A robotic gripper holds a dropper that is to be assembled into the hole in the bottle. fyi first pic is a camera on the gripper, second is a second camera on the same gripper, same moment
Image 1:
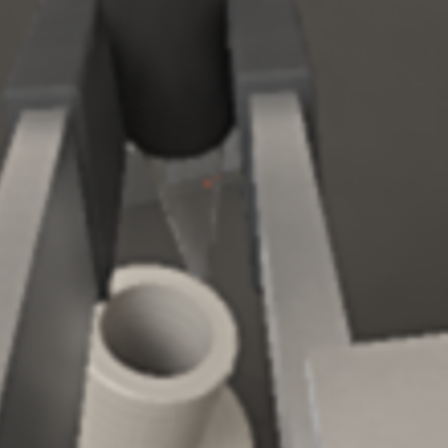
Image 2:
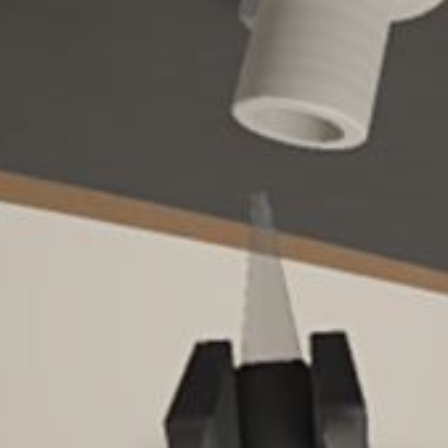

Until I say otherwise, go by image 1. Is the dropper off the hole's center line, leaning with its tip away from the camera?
yes
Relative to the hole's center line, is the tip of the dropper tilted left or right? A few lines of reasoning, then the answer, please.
Tip at (200, 277)
30 mm back along its center line: (174, 80)
If it were straight, that would be at (261, 83)
The difference has a component of 84.0 px left
At about 10.8 px/mm, that's 84.0 / 10.8 = 7.8 mm
Its rear end leans asin(7.8 / 30) = 15° that way, so its tip points right
Answer: right
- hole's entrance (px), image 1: (156, 329)
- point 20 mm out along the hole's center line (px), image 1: (185, 224)
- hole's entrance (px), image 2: (298, 126)
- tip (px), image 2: (259, 193)
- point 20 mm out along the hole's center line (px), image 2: (269, 258)
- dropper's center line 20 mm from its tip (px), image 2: (269, 332)
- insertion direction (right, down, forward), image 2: [0.19, -0.98, 0.03]
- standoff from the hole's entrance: 11.1 mm
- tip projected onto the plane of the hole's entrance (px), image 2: (276, 122)
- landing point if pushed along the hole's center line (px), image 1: (183, 332)
